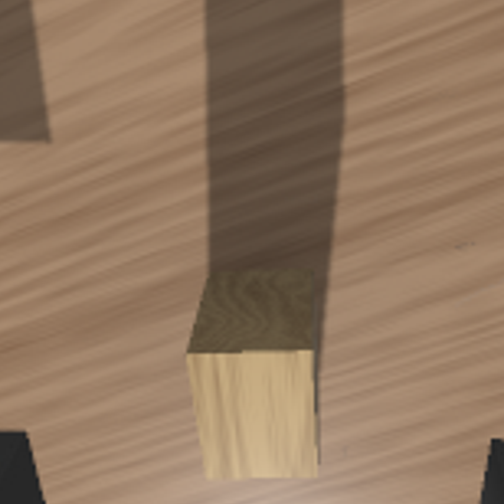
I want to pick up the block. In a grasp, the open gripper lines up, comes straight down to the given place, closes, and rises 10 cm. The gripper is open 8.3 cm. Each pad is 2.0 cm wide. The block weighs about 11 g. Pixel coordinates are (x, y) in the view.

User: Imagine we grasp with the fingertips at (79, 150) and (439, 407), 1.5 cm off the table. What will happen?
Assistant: It slips out as the fingers close.
